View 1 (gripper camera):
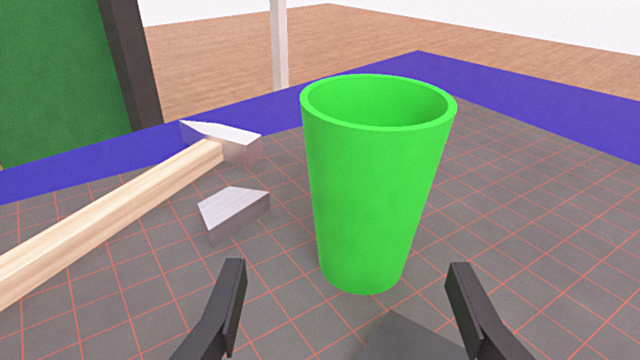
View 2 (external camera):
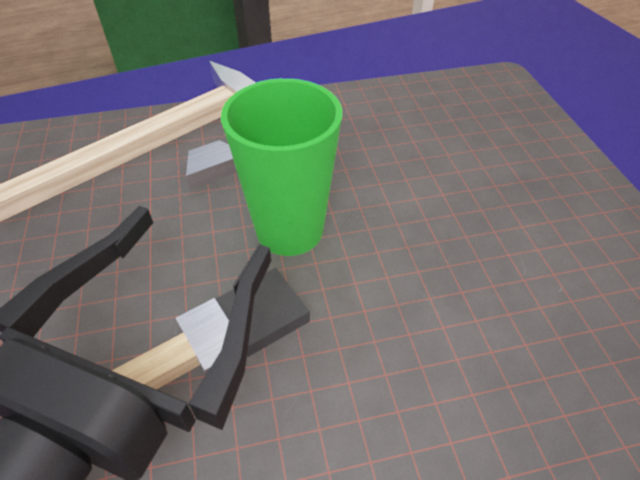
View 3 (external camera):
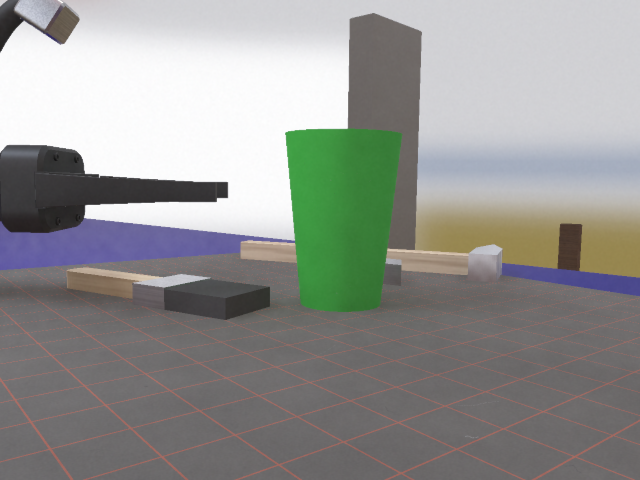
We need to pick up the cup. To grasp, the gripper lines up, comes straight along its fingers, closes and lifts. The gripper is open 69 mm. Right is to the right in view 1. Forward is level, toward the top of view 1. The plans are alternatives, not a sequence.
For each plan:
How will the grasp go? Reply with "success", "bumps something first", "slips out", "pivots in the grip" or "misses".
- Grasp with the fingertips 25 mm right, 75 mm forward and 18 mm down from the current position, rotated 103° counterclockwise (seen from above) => success
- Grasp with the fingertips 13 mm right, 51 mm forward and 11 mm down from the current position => slips out
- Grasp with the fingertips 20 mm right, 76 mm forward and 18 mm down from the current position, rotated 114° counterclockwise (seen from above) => success
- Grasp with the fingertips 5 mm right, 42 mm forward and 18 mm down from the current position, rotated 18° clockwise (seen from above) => misses
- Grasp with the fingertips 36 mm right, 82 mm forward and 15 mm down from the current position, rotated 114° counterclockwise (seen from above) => slips out
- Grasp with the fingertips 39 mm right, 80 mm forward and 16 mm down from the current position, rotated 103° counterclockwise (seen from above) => slips out
